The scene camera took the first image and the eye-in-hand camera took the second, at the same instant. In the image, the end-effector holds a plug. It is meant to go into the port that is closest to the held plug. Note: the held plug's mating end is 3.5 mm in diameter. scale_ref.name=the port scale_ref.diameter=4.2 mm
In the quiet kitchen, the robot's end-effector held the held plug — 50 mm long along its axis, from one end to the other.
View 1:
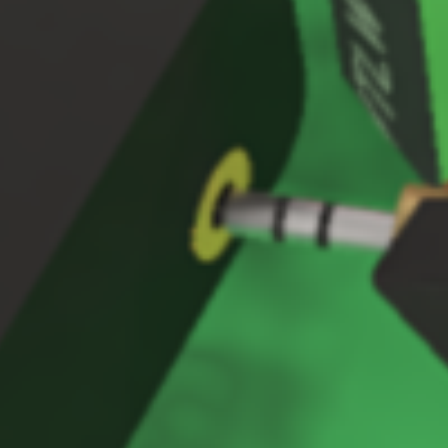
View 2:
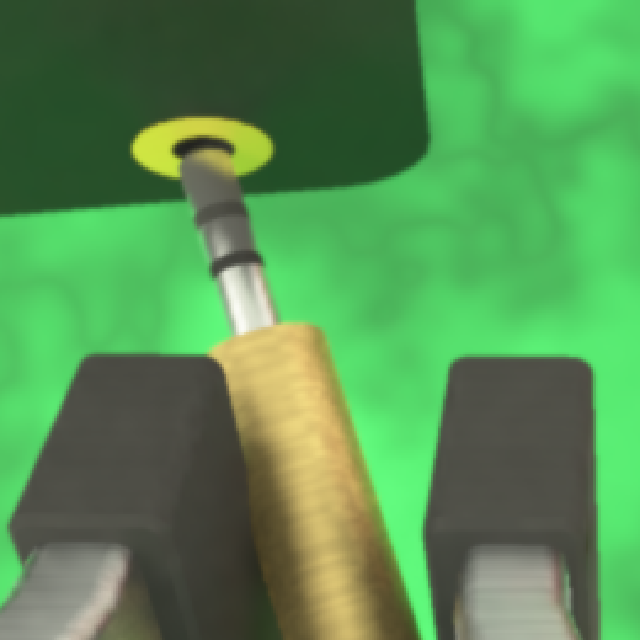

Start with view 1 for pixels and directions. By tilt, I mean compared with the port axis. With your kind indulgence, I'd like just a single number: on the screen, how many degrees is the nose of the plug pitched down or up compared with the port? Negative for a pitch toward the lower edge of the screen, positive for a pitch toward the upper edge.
-10°
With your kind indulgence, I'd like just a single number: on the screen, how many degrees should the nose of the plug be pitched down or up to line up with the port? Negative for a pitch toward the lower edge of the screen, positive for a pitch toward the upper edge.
+10°
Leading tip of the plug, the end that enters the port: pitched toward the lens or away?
Toward the lens
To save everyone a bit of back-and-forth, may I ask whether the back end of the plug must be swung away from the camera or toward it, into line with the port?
Toward
